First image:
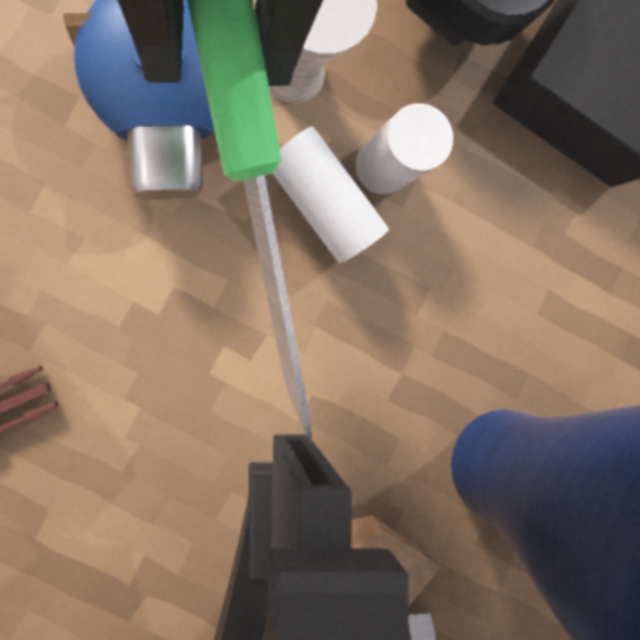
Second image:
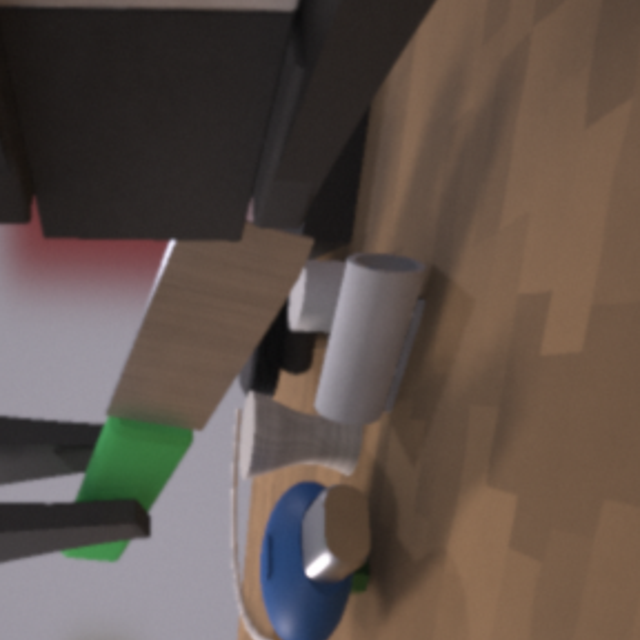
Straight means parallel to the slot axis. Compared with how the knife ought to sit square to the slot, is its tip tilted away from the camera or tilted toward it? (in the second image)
Away from the camera
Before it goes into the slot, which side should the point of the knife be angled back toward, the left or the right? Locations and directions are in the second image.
It should be angled back toward the left.
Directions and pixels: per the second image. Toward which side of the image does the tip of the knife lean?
Right
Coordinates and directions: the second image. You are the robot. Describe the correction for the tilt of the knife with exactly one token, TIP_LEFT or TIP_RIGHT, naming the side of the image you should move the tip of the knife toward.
TIP_LEFT
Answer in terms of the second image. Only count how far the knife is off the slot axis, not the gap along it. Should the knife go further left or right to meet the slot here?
left
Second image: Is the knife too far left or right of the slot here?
right
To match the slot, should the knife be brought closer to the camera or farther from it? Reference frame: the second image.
Closer
